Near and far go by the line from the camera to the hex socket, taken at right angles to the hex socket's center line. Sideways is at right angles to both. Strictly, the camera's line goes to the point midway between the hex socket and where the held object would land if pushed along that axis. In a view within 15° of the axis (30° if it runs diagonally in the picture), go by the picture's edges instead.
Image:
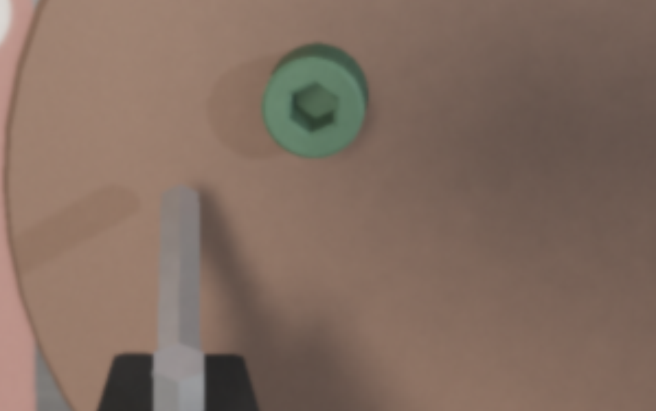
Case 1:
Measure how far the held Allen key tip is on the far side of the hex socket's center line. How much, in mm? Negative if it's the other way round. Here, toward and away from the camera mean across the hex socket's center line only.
+12.8
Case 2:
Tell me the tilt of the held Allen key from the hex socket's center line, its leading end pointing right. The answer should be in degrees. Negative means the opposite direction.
-14.5
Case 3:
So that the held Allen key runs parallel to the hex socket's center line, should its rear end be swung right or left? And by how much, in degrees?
left, 14.5°
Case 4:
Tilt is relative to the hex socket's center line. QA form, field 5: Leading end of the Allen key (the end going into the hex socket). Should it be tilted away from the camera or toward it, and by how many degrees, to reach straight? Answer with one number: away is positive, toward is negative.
9.5°
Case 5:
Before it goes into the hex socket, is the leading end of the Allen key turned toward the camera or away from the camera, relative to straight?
toward
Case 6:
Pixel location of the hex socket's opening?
(311, 110)
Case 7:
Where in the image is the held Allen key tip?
(179, 200)
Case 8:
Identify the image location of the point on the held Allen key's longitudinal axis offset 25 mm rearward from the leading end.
(178, 380)
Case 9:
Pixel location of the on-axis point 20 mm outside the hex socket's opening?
(283, 189)
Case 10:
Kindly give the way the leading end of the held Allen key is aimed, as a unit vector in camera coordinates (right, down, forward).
[0.00, -0.70, 0.71]
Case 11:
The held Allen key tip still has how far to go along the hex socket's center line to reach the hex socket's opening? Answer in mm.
0.6 mm
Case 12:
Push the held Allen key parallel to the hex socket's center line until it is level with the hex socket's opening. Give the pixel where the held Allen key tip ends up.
(181, 198)
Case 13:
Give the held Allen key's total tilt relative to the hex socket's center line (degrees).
17.3°
